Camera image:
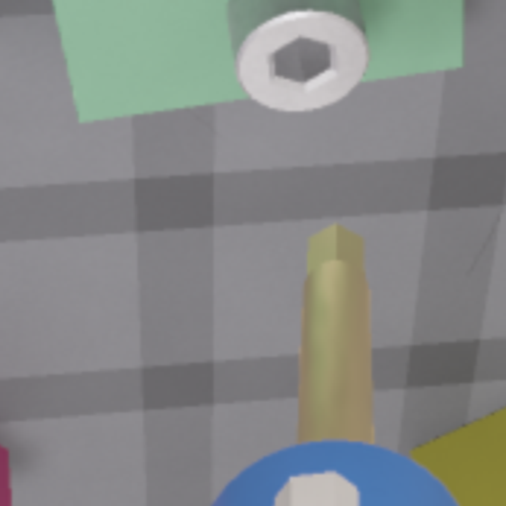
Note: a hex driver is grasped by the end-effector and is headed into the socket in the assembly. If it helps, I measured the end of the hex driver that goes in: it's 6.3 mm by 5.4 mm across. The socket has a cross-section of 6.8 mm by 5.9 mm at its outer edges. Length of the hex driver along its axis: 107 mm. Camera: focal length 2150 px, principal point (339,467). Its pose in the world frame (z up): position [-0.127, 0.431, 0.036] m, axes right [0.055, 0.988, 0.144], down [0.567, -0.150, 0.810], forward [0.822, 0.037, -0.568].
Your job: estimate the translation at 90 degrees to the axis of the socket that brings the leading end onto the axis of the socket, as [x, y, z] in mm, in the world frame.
[-2.5, 0.1, 0.0]
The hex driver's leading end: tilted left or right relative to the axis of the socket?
Right
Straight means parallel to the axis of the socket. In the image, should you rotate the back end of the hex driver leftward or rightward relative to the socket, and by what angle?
Rightward, 4.1°
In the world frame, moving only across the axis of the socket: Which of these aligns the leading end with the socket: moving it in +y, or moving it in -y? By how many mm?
0 mm
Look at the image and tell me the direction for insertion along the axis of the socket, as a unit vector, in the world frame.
[0.00, 0.00, -1.00]
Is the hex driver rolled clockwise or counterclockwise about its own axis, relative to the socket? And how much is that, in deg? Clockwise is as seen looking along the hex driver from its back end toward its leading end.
Clockwise, 5.2 degrees
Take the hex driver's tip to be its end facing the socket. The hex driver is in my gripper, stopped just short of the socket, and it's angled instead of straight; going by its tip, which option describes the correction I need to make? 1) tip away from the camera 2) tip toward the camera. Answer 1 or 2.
2
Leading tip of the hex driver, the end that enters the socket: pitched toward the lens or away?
Away
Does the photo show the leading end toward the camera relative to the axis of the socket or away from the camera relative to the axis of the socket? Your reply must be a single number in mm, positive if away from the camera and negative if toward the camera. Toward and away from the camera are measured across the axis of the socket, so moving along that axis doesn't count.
3
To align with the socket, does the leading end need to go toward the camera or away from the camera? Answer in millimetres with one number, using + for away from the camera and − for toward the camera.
-3
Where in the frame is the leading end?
(336,251)
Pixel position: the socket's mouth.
(303,64)
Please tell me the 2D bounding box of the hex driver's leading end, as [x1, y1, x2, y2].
[308, 223, 363, 279]
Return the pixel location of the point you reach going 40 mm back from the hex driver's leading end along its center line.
(335,436)
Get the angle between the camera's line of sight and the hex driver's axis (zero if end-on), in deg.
22.0 degrees
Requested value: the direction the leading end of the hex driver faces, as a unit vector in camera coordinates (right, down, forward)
[0.00, -0.47, 0.88]
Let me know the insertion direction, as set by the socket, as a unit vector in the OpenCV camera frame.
[-0.14, -0.81, 0.57]
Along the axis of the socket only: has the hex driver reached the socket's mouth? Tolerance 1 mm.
No
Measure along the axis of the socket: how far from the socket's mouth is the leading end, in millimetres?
23 mm
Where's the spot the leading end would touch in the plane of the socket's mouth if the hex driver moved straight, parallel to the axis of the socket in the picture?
(304,82)
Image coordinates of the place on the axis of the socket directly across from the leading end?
(335,234)
